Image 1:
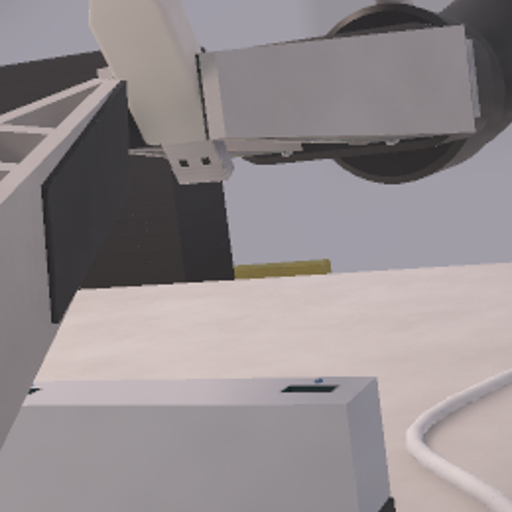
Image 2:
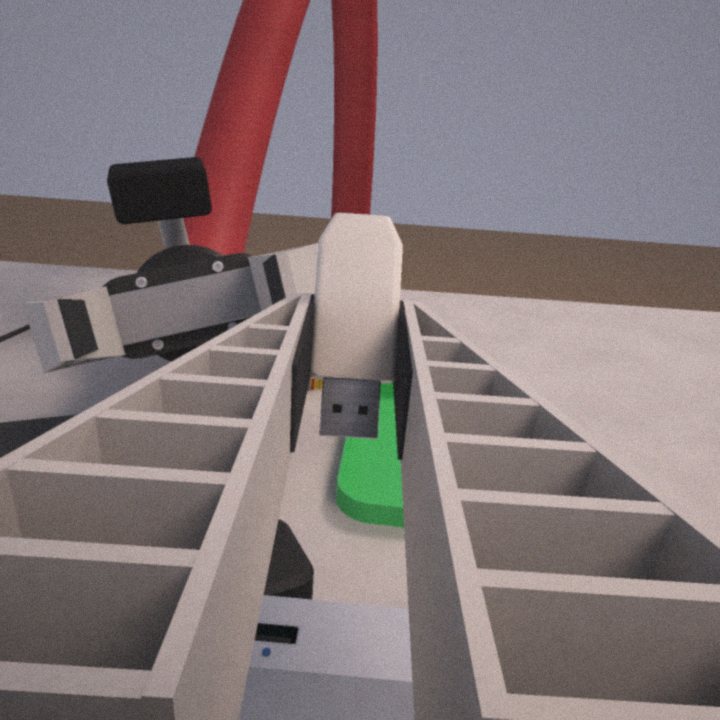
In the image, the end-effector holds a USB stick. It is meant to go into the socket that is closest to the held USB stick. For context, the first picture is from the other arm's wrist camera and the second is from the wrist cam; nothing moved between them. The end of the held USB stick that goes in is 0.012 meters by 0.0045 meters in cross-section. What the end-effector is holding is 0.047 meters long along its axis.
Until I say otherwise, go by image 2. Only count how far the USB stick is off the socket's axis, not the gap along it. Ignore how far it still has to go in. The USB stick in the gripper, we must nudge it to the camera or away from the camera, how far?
To the camera, 6.1 mm.

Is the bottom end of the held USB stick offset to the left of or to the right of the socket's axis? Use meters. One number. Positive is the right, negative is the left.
+0.0151

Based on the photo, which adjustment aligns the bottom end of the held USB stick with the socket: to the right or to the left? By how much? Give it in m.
0.0151 m left

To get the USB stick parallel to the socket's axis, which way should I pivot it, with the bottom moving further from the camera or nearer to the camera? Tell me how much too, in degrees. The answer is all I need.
32.3° further

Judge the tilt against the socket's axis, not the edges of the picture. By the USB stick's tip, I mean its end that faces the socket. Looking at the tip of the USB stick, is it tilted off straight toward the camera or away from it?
Toward

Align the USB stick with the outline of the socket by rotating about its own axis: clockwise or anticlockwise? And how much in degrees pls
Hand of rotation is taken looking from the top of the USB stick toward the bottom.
1.8° clockwise

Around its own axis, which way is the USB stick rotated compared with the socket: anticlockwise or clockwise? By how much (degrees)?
1.8° anticlockwise

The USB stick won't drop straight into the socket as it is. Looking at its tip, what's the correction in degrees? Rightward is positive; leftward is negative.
+1.7°

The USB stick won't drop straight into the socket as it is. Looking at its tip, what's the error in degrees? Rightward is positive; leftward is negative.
-1.7°
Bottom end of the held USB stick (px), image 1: (207, 176)
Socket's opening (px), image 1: (309, 389)
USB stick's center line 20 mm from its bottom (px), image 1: (173, 100)
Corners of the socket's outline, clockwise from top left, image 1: (279, 392), (288, 385), (339, 385), (331, 392)
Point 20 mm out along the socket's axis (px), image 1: (298, 301)
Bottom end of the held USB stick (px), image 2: (348, 437)
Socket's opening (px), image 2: (270, 633)
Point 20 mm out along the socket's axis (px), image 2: (271, 567)
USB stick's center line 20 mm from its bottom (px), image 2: (354, 342)
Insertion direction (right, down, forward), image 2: [-0.07, 0.90, 0.43]
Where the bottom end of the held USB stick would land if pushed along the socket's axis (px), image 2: (335, 612)
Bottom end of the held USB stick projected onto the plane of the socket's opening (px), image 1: (236, 400)

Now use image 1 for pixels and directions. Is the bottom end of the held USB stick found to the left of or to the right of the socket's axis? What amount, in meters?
0.0163 m left

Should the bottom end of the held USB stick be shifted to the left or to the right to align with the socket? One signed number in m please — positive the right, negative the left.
+0.0163
